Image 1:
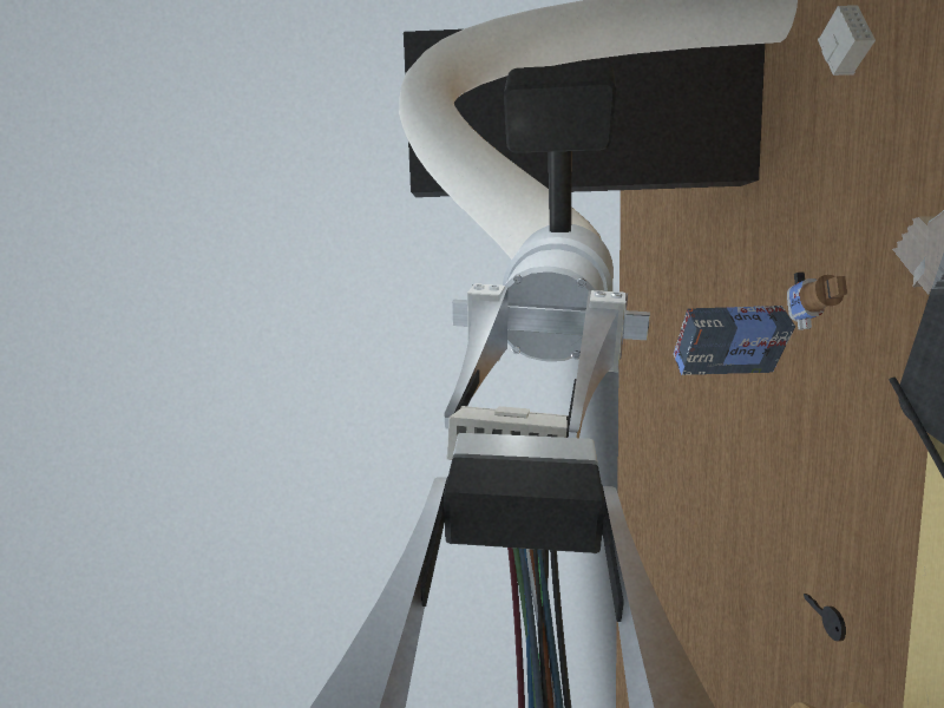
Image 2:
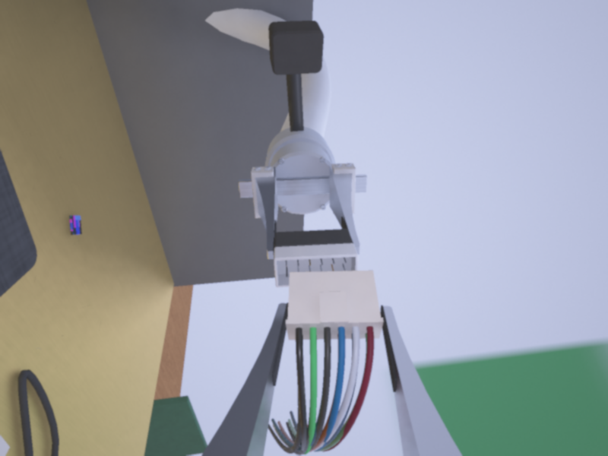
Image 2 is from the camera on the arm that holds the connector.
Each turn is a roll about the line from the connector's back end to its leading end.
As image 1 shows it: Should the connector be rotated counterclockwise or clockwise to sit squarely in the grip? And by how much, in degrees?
1° clockwise
